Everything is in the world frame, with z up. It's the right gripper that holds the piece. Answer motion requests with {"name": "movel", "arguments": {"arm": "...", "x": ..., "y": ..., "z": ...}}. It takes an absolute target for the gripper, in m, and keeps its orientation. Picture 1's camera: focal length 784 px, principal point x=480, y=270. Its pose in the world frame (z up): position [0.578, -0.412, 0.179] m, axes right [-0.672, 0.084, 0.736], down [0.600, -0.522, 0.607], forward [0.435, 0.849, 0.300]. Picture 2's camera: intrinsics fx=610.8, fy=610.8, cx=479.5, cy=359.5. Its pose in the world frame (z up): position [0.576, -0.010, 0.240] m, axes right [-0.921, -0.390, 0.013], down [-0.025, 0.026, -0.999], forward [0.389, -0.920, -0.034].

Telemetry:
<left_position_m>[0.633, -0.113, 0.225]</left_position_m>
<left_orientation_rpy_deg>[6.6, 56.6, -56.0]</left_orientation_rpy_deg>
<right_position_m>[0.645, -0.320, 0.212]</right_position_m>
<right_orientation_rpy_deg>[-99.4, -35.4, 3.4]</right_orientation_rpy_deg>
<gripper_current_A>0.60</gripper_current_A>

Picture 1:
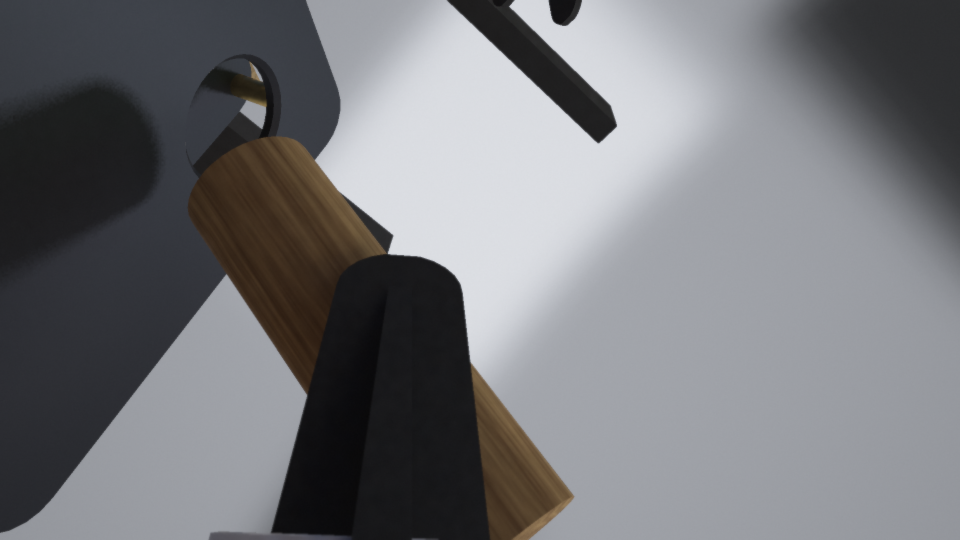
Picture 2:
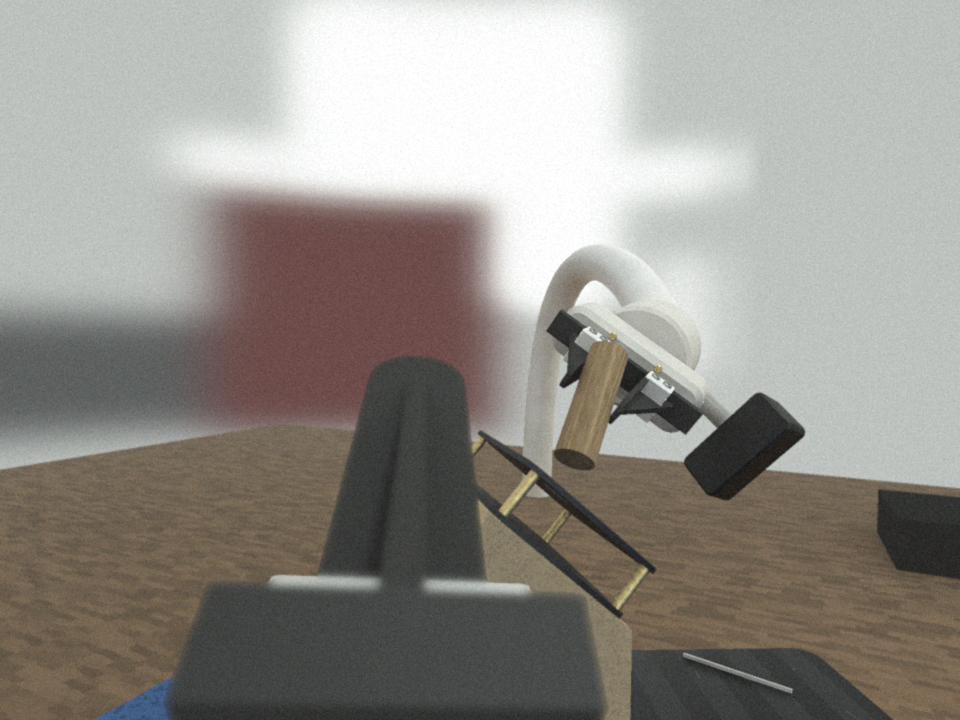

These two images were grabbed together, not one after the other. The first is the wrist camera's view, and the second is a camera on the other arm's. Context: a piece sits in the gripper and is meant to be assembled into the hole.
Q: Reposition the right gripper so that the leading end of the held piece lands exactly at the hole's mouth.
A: {"name": "movel", "arguments": {"arm": "right", "x": 0.649, "y": -0.300, "z": 0.203}}
